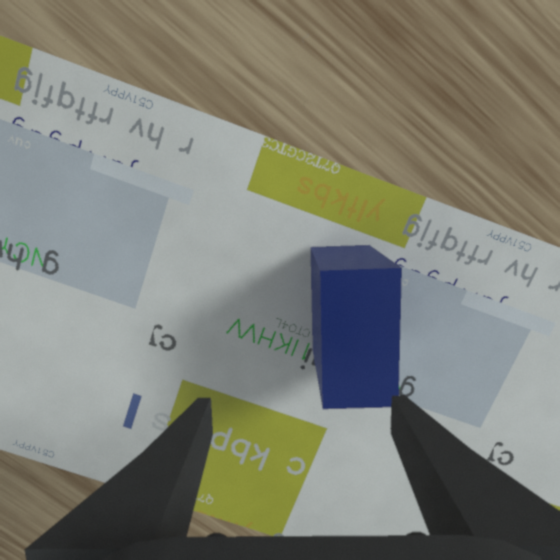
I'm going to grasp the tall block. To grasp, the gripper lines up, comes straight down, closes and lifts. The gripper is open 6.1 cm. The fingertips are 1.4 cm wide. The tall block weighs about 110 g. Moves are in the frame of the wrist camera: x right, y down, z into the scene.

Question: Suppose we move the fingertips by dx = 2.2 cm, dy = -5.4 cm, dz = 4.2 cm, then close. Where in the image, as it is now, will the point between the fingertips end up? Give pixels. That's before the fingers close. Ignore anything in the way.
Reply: [347, 260]

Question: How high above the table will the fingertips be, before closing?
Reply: 4.3 cm

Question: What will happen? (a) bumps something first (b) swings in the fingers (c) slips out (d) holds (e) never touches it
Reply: d

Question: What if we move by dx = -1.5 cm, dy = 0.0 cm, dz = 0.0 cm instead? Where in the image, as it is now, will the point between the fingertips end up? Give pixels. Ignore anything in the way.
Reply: [258, 414]

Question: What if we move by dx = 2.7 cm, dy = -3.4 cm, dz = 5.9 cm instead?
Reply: [351, 305]

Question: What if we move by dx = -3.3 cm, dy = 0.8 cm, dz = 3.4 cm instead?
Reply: [218, 409]

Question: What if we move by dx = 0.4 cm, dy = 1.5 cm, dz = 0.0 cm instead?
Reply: [313, 459]

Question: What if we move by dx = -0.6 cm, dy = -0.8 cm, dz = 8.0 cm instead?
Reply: [283, 351]

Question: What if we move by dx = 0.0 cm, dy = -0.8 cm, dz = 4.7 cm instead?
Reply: [296, 364]

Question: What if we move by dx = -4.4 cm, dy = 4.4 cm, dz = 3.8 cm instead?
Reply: [194, 489]
